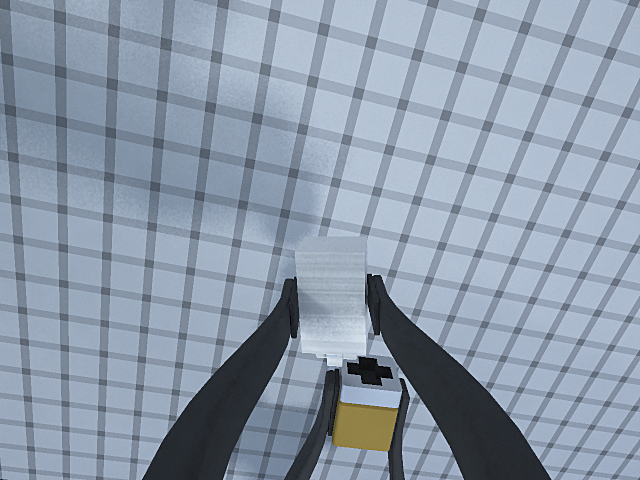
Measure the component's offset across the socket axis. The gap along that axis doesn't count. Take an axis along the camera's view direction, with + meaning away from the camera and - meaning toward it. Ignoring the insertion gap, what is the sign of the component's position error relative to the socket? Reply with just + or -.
-
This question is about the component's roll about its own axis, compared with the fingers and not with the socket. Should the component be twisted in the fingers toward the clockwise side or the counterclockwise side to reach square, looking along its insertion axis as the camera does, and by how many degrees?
the counterclockwise side, 8 degrees
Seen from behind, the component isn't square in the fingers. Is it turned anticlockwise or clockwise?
clockwise
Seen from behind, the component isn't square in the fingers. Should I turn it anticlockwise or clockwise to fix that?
anticlockwise
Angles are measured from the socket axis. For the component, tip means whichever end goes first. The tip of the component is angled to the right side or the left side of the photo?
It is angled to the right side.
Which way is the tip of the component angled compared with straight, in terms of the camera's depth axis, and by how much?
Away from the camera, 2°
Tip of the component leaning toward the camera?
No
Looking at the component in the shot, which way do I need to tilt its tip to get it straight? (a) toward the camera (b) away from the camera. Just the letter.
a
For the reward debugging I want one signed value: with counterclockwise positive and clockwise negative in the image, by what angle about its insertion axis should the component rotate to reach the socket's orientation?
8°
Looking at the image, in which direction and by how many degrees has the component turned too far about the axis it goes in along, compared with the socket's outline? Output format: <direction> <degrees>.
clockwise 8
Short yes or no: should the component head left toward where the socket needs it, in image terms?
No
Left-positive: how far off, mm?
13.9 mm
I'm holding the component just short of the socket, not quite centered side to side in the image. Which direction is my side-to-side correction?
Rightward.
